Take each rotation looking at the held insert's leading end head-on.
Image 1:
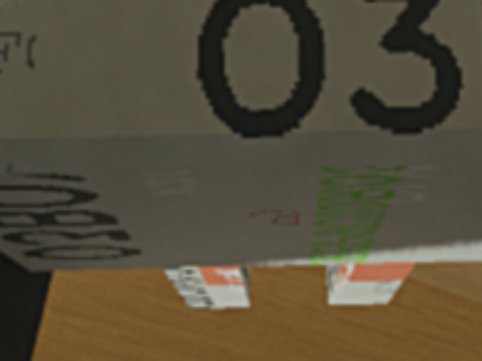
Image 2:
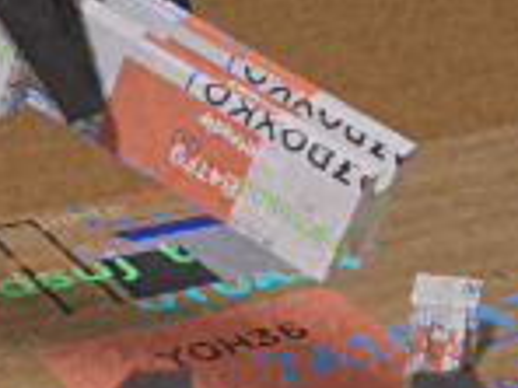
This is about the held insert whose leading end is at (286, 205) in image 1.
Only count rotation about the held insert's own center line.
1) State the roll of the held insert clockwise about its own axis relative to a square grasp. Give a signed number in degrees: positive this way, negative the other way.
2
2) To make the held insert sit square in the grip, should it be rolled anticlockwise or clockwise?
Anticlockwise
